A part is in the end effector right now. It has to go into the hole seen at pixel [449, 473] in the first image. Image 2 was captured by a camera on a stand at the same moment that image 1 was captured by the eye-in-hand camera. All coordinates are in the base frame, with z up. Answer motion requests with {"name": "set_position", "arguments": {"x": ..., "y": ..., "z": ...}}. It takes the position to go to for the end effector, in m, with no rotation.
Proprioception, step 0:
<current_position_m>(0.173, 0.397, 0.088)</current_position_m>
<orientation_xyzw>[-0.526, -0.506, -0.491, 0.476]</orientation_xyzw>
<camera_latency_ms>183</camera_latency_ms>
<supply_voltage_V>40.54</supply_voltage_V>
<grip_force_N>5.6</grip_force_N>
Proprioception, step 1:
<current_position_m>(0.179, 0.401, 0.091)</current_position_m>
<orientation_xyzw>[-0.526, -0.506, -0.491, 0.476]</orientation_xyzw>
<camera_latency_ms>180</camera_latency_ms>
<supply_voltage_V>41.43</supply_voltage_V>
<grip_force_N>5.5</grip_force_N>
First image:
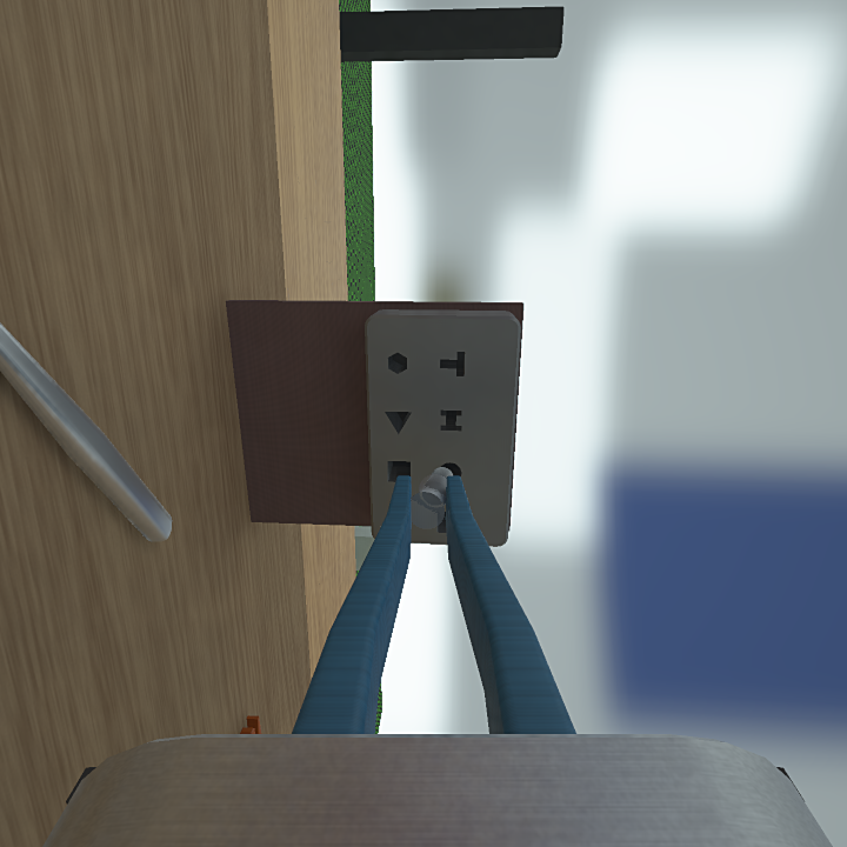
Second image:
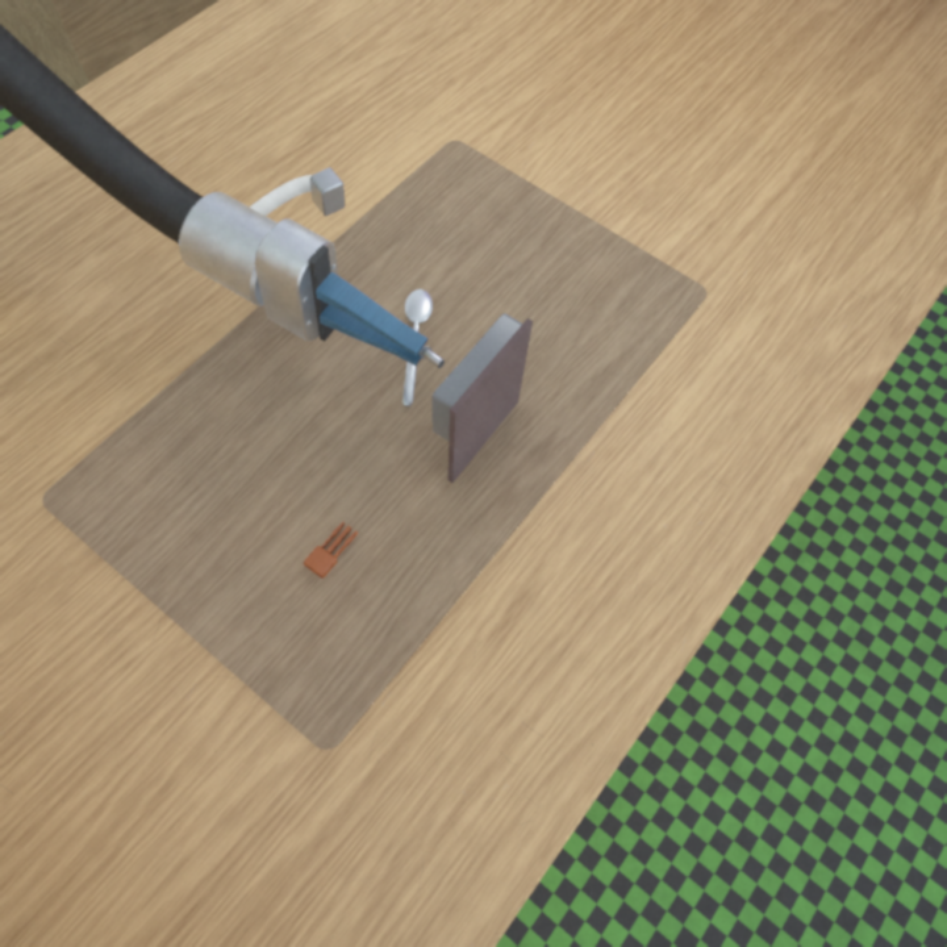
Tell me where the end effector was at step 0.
(0.173, 0.397, 0.088)
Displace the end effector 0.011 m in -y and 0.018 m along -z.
{"name": "set_position", "arguments": {"x": 0.179, "y": 0.390, "z": 0.073}}
